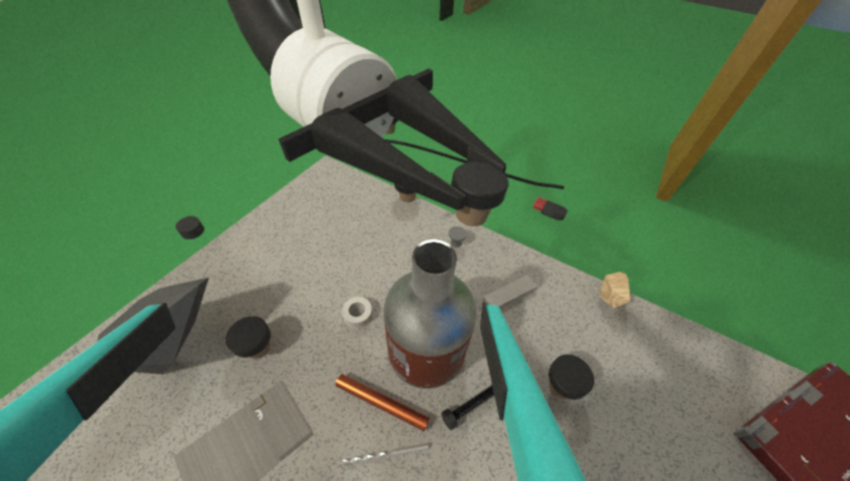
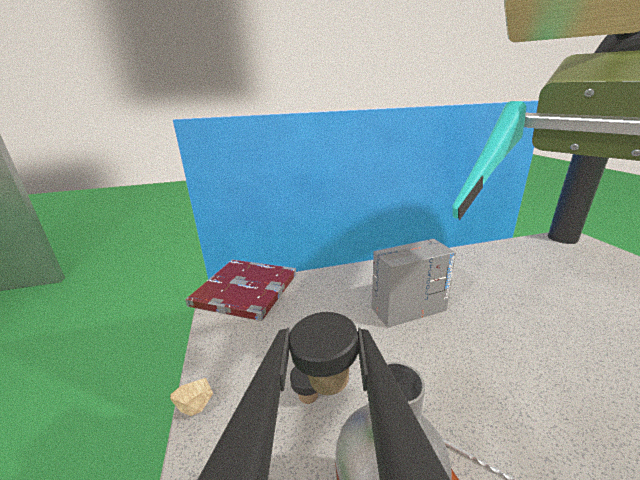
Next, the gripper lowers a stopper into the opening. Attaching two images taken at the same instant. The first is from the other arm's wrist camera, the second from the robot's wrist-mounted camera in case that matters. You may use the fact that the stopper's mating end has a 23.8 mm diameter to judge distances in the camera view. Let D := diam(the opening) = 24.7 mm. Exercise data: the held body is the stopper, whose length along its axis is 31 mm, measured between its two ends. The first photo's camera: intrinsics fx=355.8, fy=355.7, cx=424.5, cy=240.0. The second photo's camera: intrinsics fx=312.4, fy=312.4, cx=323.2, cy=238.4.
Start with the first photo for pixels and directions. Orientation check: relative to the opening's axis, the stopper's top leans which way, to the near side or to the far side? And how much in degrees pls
far side, 4.2°

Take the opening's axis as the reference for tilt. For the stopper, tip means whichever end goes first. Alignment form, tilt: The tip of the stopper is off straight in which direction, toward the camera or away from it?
The tip is off straight by 4.2° toward the camera.

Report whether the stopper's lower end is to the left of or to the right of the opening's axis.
right

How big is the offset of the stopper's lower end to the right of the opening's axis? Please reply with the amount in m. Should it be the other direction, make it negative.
0.0192

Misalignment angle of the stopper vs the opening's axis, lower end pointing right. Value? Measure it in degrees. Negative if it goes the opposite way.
-2.8

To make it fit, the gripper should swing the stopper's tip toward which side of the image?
Right

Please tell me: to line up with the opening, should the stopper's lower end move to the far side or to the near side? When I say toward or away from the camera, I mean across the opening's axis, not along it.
near side

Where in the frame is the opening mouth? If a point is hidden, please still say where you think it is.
(434, 257)

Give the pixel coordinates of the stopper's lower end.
(471, 215)

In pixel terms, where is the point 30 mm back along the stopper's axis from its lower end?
(480, 178)

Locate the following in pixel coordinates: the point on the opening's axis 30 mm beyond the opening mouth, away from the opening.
(437, 224)

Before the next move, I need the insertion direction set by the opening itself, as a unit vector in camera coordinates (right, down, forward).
[-0.03, 0.64, 0.77]

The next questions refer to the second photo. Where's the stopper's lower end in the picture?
(329, 378)

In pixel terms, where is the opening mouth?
(398, 381)

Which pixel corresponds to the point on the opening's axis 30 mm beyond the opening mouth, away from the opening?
(402, 338)

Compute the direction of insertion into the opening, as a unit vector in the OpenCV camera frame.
[0.04, 0.91, 0.42]

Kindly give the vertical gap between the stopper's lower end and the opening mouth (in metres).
0.0077 m

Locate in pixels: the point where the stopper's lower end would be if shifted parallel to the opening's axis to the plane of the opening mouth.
(330, 388)

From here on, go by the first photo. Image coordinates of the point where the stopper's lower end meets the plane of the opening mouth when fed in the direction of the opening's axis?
(469, 223)

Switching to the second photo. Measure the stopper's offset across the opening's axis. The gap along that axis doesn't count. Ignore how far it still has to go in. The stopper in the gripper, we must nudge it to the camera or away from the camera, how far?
Away from the camera, 8.6 mm.

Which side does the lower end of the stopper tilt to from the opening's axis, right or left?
right

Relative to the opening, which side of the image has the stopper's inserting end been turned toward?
Right
